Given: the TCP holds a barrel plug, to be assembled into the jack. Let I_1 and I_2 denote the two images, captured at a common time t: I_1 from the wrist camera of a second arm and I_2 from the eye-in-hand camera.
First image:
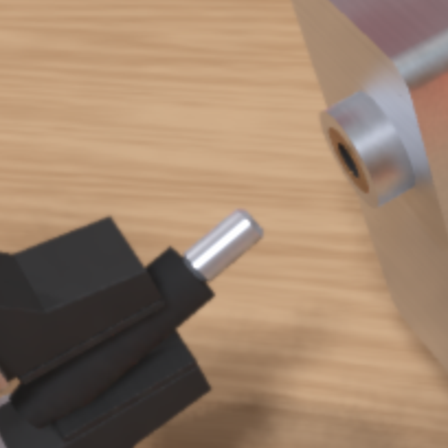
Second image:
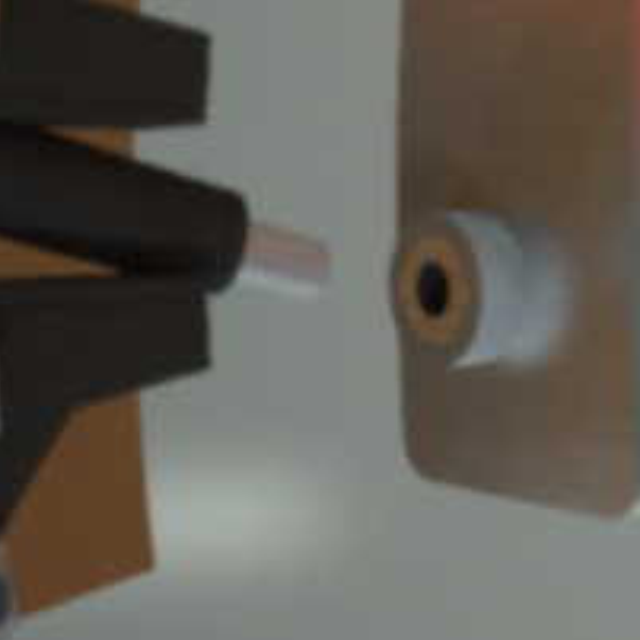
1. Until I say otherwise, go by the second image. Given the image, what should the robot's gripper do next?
Swing the barrel plug's tail end 14° down in the image, pivoting on its leading end. Shift the barrel plug 2.6 mm down in the image and 1.7 mm away from the camera. Then guide it straight in.
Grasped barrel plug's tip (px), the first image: [254, 219]
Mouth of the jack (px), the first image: [348, 160]
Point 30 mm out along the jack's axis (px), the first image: [155, 265]
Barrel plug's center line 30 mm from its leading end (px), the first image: [83, 363]
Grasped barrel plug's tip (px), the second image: [320, 269]
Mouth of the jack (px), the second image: [433, 289]
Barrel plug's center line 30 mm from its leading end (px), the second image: [36, 187]
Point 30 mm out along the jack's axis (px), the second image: [180, 306]
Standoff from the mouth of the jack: 15.3 mm
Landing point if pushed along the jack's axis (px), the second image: [441, 264]
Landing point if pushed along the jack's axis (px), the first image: [348, 167]
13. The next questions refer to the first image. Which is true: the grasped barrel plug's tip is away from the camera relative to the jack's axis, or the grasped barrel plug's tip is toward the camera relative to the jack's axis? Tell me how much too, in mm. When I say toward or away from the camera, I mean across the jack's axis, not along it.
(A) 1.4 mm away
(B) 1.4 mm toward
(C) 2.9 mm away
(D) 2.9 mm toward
C
